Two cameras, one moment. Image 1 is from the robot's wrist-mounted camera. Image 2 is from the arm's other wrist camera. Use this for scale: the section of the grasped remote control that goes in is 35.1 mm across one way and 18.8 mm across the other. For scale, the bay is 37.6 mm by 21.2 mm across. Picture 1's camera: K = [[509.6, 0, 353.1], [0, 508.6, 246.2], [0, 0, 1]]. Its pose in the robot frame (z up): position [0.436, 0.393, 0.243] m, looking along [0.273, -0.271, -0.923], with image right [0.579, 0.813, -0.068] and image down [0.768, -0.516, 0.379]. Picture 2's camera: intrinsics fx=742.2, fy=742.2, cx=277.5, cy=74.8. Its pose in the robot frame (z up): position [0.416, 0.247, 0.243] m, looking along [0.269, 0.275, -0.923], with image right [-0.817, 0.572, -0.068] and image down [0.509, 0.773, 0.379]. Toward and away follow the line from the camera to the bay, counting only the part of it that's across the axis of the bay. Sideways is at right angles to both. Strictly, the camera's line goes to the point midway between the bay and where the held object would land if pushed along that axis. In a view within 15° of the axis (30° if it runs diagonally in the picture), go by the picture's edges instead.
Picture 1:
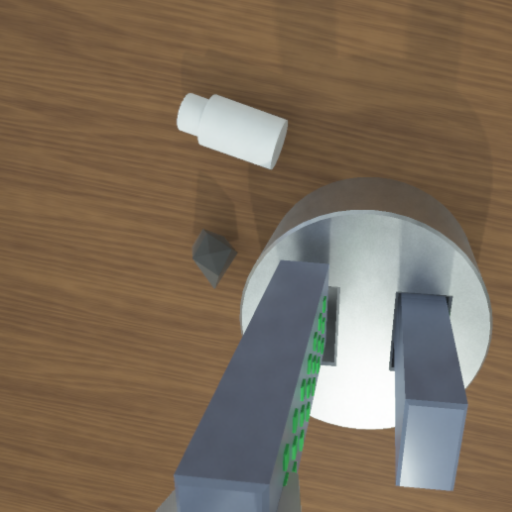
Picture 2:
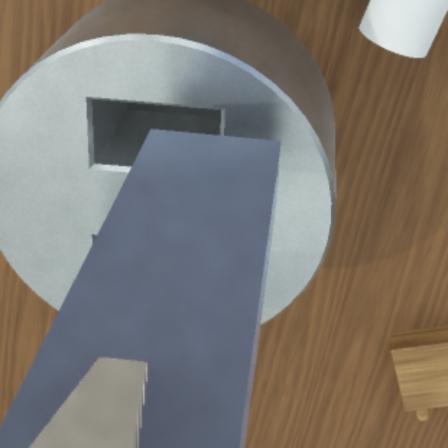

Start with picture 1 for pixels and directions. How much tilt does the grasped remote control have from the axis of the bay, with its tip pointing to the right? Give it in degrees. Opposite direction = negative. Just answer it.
0.0
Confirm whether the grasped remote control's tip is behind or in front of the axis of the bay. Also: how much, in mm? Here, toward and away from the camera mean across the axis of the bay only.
18.6 mm in front
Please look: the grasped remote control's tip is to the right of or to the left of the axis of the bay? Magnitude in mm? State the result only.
5.8 mm left
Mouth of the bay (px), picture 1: [311, 326]
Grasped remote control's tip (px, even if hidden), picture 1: [304, 300]
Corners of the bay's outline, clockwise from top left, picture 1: [287, 285], [337, 289], [334, 364], [286, 360]
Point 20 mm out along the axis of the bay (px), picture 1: [304, 352]
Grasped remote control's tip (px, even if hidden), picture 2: [215, 163]
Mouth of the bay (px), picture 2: [155, 139]
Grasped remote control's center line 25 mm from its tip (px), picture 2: [200, 214]
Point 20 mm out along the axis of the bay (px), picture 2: [138, 173]
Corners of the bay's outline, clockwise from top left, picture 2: [90, 100], [220, 111], [218, 176], [93, 165]
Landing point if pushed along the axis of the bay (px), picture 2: [221, 141]
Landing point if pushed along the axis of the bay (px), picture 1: [309, 285]
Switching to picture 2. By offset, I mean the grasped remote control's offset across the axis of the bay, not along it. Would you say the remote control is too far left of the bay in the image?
No
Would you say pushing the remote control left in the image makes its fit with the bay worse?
No
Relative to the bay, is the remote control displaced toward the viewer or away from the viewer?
Toward the viewer
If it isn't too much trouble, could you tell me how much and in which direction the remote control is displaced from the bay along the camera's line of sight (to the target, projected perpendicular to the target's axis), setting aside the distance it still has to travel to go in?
7.2 mm toward the camera
